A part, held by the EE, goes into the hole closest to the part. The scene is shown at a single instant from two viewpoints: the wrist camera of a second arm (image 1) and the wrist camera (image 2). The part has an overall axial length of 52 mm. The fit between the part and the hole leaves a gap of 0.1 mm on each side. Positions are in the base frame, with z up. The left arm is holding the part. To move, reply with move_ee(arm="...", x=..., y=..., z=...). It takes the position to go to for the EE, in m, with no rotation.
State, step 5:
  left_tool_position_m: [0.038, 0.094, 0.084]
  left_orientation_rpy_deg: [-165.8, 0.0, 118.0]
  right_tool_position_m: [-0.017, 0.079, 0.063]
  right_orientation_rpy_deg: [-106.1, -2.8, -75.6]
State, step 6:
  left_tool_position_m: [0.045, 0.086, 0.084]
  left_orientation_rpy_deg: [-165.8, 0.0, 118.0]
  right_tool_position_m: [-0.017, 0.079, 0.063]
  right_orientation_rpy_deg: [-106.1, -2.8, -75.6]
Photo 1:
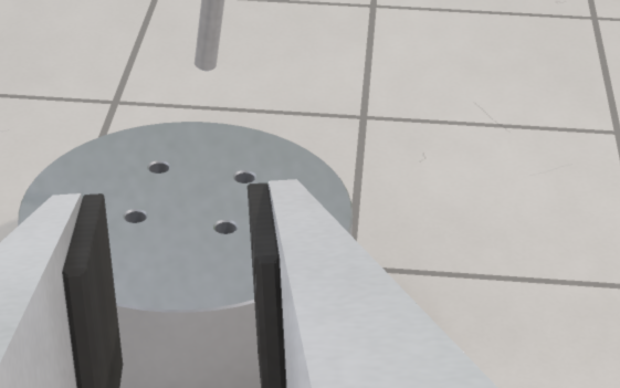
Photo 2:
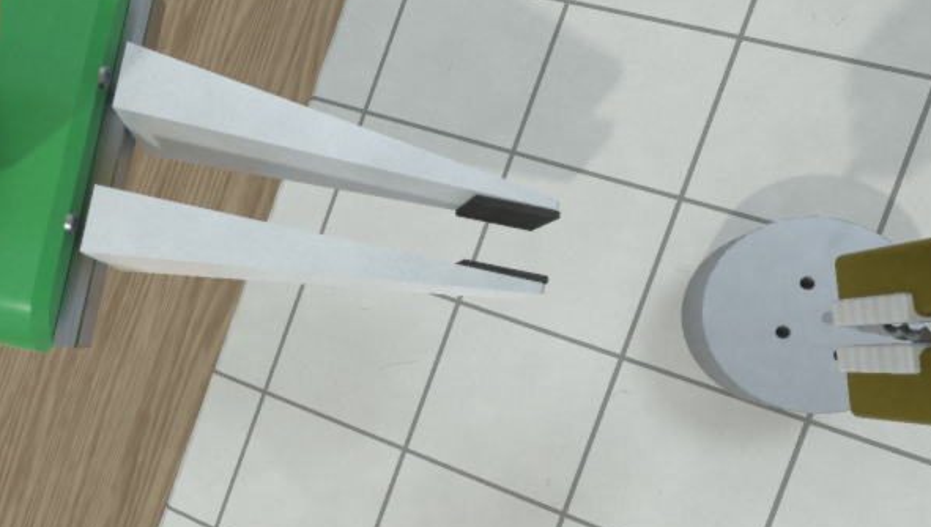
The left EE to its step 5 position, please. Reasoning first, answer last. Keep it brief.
Now at [0.045, 0.086, 0.084]
Move by [-0.007, 0.008, 0.000]
x: 0.045 - 0.007 = 0.038
y: 0.086 + 0.008 = 0.094
z: 0.084 + 0.000 = 0.084
=> move_ee(arm="left", x=0.038, y=0.094, z=0.084)

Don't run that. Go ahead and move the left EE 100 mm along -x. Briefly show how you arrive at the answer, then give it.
Now at [0.045, 0.086, 0.084]
Move by [-0.100, 0.000, 0.000]
x: 0.045 - 0.100 = -0.055
y: 0.086 + 0.000 = 0.086
z: 0.084 + 0.000 = 0.084
=> move_ee(arm="left", x=-0.055, y=0.086, z=0.084)
